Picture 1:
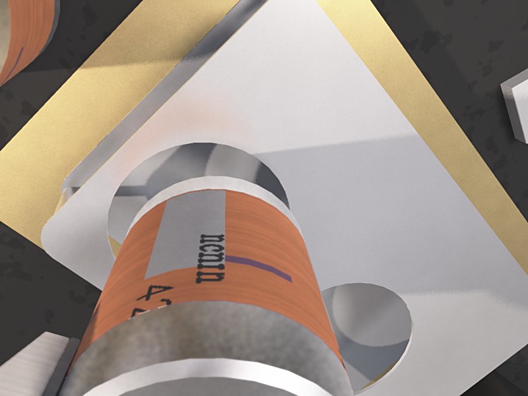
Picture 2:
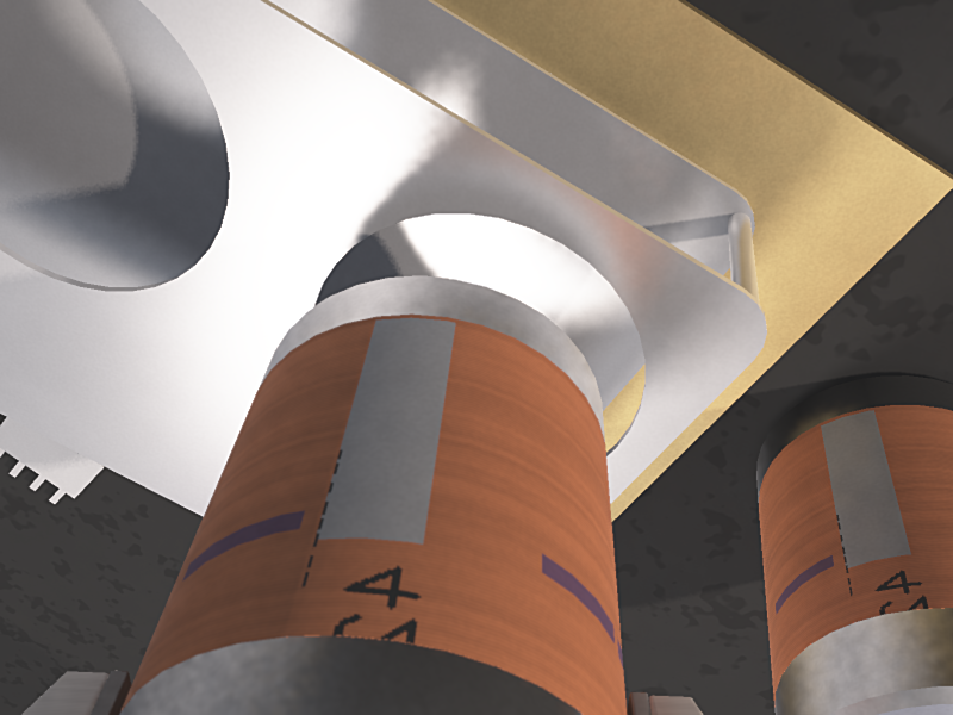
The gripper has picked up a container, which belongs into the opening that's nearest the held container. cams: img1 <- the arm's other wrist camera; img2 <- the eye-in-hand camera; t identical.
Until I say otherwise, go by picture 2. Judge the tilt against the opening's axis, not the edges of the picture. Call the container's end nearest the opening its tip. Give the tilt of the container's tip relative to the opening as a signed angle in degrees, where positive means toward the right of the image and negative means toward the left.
-8°
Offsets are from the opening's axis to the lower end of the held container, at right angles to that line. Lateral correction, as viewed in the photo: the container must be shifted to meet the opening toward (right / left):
Right
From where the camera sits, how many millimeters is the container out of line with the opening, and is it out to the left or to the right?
4 mm, to the left
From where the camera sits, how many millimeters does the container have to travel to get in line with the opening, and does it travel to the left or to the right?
4 mm, to the right
